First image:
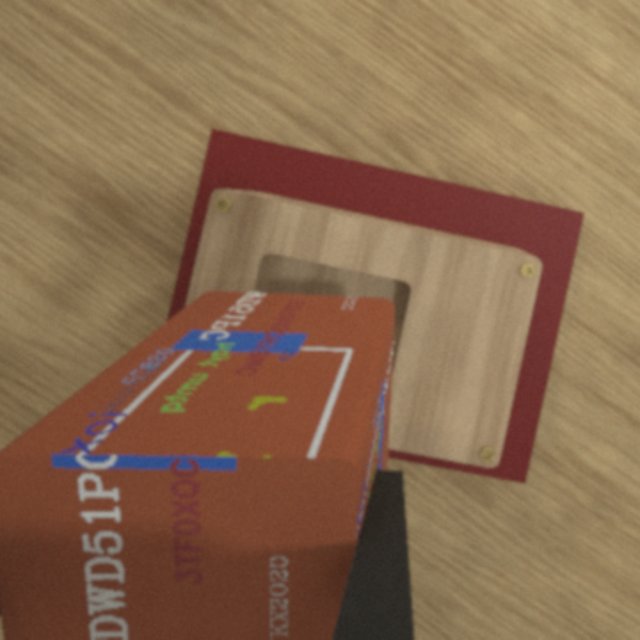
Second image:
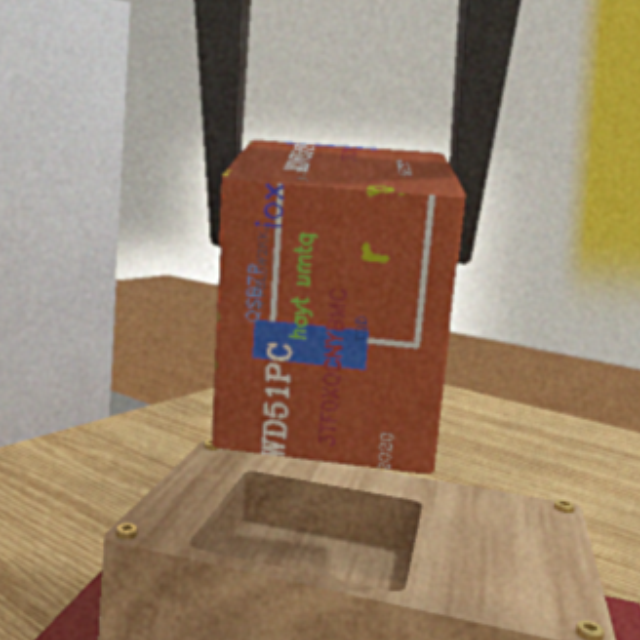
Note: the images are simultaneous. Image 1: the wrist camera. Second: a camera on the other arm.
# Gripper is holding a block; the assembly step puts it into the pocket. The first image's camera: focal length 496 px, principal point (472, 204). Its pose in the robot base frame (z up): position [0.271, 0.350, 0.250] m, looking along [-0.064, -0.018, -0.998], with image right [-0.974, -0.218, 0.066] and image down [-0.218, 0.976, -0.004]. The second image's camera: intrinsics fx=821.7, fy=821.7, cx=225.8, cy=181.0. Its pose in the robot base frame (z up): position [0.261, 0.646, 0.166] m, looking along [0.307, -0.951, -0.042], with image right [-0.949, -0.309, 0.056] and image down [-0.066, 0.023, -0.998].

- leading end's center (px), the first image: (298, 382)
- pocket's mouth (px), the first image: (321, 342)
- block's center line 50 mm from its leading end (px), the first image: (233, 507)
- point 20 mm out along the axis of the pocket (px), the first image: (307, 357)
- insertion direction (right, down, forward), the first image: [-0.07, 0.00, 1.00]
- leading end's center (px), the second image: (325, 407)
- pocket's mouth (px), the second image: (313, 522)
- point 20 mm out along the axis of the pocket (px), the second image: (317, 455)
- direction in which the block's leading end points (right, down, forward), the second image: [-0.04, 0.97, 0.23]
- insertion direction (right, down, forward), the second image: [-0.06, 1.00, 0.04]
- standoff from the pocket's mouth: 35 mm
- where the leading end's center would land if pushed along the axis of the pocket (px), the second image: (317, 527)
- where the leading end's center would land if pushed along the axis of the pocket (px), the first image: (324, 349)
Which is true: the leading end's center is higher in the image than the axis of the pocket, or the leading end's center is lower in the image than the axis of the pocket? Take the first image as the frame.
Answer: lower
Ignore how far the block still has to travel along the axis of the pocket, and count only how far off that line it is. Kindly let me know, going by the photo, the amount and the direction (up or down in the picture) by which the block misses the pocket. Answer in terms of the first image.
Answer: Down, 3 mm
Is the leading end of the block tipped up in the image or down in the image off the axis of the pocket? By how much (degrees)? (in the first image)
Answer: up, 11°
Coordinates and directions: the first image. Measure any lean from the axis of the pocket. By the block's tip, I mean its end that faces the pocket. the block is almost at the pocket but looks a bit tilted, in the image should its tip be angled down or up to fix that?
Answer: its tip should be angled down.
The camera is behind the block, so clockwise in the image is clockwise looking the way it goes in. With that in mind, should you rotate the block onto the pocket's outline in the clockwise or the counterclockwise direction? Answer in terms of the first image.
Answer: Rotate it in the clockwise direction.
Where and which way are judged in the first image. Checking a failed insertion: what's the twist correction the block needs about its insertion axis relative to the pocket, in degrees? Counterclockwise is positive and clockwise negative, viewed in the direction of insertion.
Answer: -9°
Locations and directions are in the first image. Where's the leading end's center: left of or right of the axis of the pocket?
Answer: right
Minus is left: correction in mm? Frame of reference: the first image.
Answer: -1 mm
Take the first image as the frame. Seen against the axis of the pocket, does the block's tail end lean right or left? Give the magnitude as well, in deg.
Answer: 0°
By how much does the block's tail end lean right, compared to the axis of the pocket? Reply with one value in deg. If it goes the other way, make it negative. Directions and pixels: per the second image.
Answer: 1
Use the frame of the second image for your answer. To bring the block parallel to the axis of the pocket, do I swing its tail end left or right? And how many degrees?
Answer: left, 1°
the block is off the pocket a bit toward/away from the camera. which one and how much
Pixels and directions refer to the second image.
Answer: toward, 3 mm
